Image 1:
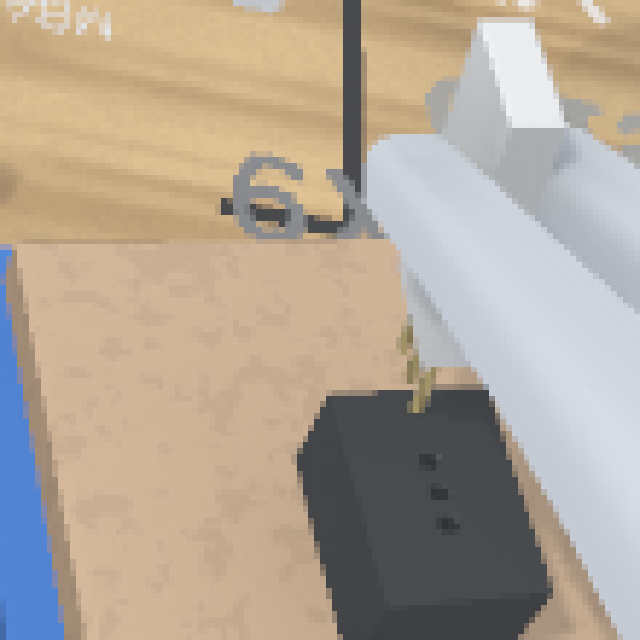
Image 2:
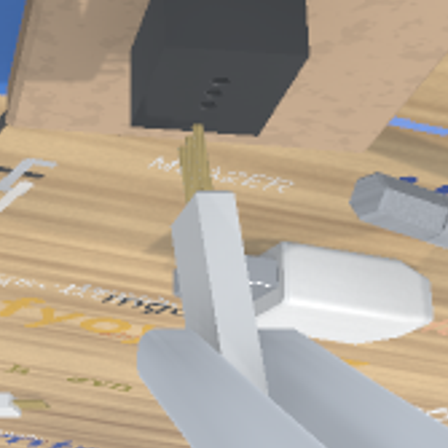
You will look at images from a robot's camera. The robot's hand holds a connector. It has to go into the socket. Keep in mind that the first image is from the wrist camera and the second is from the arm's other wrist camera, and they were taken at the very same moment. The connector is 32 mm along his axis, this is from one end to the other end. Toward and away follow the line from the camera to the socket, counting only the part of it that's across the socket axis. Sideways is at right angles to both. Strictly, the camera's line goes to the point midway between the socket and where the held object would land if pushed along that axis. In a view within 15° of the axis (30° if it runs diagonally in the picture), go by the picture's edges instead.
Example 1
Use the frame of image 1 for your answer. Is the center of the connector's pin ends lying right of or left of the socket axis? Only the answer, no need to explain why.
left
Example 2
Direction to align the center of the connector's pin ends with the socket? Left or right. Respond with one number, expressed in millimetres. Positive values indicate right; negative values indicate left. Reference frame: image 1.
5.9
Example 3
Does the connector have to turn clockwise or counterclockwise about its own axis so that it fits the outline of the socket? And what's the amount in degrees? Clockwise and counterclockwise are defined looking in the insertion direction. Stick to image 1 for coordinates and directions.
counterclockwise, 4.1°
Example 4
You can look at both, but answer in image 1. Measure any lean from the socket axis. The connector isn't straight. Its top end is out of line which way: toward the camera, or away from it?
toward
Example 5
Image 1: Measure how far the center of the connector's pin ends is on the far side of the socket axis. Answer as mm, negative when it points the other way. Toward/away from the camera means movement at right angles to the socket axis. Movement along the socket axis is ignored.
7.3
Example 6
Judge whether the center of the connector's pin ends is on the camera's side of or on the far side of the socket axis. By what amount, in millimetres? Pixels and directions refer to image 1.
far side, 7.3 mm
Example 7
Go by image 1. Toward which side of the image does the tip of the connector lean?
Right
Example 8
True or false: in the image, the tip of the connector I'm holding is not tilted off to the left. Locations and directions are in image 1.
True
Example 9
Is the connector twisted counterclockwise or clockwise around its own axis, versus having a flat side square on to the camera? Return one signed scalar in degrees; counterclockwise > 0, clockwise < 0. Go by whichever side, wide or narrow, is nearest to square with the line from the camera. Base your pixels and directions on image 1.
28.2
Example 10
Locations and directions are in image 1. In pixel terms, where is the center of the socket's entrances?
[440, 492]
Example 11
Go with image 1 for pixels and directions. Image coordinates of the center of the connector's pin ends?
[409, 378]
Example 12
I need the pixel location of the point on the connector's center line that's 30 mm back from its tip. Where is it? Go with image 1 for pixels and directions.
[515, 93]
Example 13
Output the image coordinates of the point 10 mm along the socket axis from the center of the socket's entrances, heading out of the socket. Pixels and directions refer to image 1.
[492, 407]
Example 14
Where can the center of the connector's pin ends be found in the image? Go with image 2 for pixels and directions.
[189, 137]
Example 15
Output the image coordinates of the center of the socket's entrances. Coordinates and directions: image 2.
[214, 93]
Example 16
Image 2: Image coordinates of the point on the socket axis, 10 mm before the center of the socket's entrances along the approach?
[217, 195]
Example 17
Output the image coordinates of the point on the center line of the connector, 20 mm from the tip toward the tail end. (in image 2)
[221, 336]
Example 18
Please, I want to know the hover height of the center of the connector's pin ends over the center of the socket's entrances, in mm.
0.3 mm
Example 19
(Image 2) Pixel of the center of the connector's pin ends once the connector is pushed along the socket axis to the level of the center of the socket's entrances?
[189, 134]
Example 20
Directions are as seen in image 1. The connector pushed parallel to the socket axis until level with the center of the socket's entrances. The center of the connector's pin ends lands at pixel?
[408, 380]
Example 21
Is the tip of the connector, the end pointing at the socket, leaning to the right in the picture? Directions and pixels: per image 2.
No
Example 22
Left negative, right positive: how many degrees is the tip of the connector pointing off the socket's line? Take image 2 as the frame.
-6.7°
